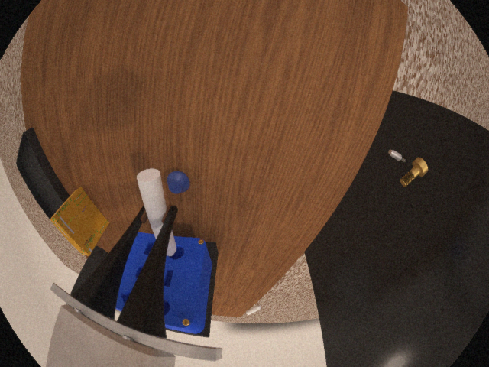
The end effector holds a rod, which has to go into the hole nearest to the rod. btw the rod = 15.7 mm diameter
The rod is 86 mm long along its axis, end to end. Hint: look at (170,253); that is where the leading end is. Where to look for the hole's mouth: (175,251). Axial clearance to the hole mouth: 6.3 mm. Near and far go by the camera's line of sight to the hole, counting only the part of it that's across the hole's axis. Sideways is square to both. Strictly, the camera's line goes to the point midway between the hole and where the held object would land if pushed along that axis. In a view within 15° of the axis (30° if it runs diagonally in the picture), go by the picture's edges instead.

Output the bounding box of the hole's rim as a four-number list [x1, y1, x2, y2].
[168, 245, 183, 258]
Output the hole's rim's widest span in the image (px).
16
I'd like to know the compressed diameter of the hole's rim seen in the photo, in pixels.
13
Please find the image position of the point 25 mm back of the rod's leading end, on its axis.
(164,237)
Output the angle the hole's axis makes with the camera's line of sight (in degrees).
38
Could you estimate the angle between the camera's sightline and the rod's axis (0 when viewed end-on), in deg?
35
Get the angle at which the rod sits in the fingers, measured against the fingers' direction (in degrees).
92
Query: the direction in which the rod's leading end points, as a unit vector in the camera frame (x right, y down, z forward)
[-0.12, 0.83, 0.55]
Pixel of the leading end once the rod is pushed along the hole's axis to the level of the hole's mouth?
(172,257)
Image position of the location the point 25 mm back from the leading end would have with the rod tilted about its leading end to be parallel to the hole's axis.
(161,237)
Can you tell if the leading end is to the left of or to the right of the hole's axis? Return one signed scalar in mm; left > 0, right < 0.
6
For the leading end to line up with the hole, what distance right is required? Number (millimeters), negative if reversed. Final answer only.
6
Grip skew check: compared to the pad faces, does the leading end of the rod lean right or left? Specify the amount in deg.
7° left
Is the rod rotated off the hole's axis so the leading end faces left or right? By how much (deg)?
6° left
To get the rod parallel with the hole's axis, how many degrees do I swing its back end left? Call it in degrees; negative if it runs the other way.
6
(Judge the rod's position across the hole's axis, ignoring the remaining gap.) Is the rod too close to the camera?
Yes.
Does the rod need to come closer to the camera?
No.
